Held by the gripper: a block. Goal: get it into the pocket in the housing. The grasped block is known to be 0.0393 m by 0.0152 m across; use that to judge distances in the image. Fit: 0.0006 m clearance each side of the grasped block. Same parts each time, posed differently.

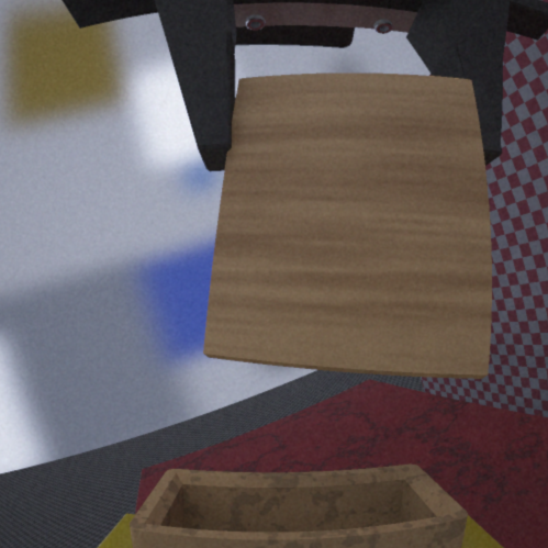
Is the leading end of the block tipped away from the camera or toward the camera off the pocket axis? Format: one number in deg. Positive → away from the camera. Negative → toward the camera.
-3
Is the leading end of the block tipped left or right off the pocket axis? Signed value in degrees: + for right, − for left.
-5
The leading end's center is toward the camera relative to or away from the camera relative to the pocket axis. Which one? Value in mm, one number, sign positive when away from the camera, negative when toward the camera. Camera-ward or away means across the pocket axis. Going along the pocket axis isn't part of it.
1.4
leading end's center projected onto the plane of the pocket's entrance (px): [340, 497]
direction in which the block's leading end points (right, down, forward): [-0.09, 0.99, -0.15]
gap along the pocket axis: 21.5 mm

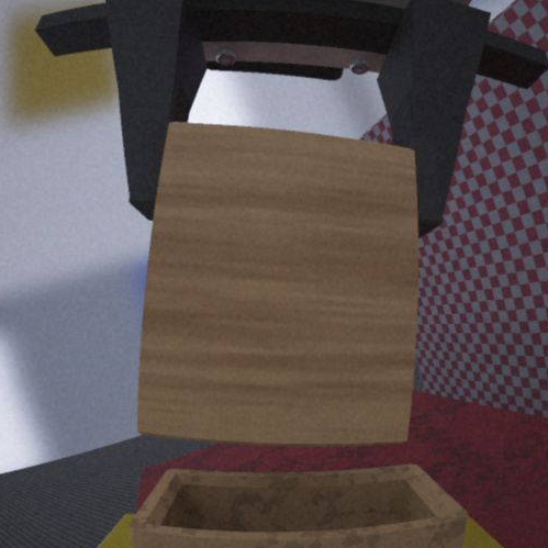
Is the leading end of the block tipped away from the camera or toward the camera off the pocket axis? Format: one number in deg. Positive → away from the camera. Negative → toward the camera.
-1
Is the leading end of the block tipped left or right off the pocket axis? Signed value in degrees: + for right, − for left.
-4
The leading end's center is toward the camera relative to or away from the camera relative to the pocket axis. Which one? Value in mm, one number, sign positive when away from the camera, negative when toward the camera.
3.1
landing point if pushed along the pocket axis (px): [271, 491]
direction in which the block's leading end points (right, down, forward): [-0.07, 0.99, -0.13]
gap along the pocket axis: 10.8 mm

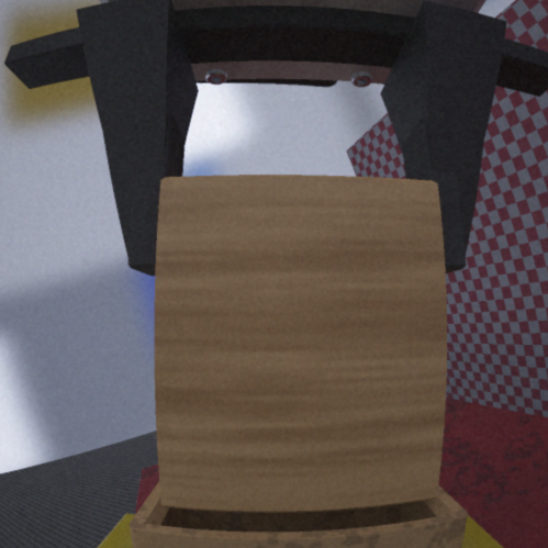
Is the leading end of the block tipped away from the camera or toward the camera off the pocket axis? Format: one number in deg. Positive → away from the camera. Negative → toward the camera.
0
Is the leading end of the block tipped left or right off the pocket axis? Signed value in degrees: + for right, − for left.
0
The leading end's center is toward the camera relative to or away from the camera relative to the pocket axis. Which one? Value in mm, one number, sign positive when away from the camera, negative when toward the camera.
0.0
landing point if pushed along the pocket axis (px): [298, 500]
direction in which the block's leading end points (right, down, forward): [0.00, 0.99, -0.11]
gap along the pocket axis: 1.7 mm

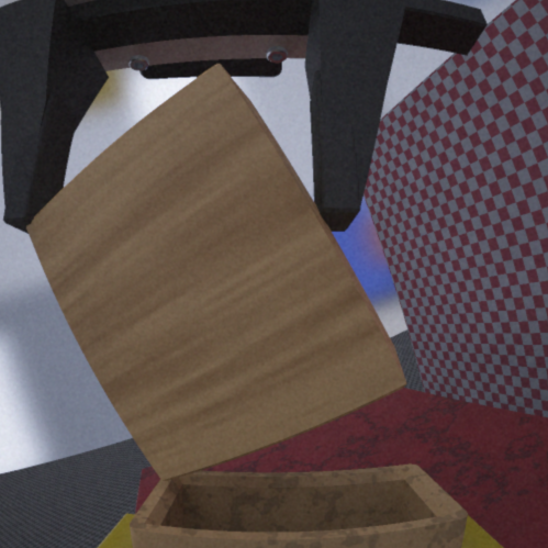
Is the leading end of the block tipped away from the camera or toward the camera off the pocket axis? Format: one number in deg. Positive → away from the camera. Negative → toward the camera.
7
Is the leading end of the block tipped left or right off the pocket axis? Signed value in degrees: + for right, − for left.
29
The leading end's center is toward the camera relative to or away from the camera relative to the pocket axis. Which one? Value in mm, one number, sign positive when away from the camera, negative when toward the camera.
0.3
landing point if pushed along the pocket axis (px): [280, 499]
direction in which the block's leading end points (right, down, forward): [0.50, 0.87, -0.01]
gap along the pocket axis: 13.3 mm

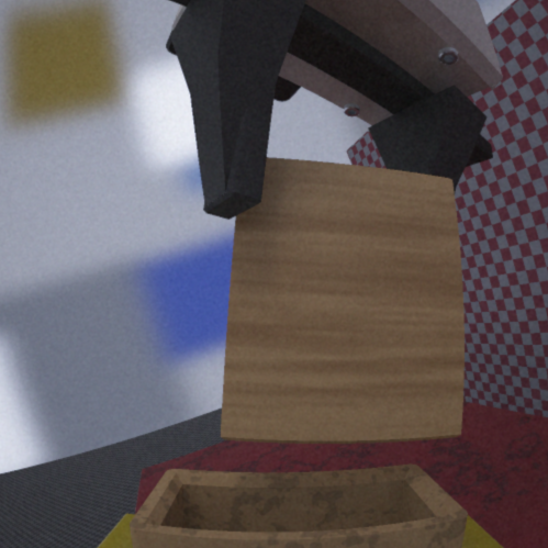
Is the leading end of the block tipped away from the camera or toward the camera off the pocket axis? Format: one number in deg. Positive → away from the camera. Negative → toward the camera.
-7
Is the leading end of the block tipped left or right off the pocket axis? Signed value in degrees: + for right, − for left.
-2
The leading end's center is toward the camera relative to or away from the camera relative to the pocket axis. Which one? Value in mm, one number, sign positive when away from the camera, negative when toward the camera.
8.4
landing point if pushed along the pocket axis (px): [337, 479]
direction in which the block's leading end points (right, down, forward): [-0.05, 0.97, -0.22]
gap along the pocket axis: 8.6 mm
